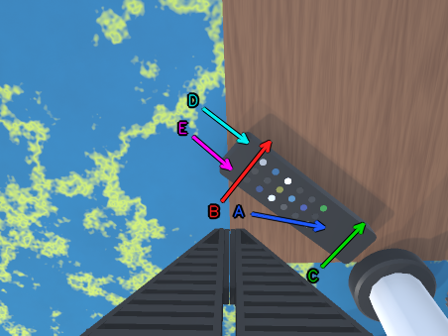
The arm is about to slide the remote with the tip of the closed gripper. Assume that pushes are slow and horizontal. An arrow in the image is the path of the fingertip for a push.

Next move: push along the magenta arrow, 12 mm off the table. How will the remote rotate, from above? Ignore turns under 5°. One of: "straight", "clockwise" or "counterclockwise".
straight
